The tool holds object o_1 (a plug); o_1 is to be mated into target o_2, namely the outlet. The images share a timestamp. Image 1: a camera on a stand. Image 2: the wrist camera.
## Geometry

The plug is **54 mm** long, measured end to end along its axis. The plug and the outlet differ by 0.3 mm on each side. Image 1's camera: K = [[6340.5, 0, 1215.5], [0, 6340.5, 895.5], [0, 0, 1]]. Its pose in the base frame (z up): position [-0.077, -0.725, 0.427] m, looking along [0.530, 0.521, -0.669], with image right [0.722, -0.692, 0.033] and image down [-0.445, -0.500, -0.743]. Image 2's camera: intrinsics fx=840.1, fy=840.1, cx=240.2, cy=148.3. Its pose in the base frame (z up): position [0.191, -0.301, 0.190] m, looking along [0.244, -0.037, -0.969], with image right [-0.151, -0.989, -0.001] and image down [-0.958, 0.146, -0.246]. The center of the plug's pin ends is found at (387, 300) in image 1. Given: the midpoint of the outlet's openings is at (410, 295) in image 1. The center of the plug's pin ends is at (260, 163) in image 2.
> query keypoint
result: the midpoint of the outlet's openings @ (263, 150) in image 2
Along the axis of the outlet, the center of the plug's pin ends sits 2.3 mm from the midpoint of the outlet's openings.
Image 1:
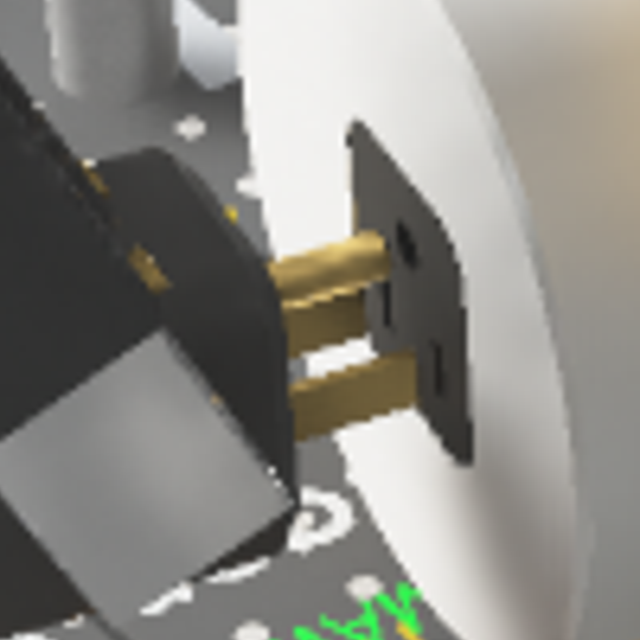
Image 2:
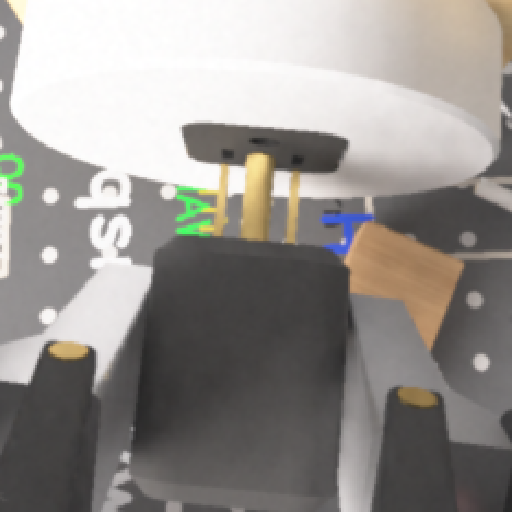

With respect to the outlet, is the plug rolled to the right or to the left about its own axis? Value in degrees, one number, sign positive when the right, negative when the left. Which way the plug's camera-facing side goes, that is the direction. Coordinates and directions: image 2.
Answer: 0
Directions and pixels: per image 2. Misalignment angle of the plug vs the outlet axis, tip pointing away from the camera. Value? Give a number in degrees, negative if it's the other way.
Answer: 0
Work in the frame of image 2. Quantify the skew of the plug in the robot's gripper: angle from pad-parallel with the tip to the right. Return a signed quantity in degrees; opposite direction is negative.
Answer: -2
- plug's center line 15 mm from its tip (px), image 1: (247, 342)
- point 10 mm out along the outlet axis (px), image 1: (317, 322)
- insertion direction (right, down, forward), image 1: [0.87, -0.31, 0.39]
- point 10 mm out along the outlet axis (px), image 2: (258, 206)
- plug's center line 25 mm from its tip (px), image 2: (247, 307)
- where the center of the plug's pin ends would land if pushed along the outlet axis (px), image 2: (262, 150)
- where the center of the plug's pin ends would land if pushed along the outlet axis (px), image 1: (409, 293)
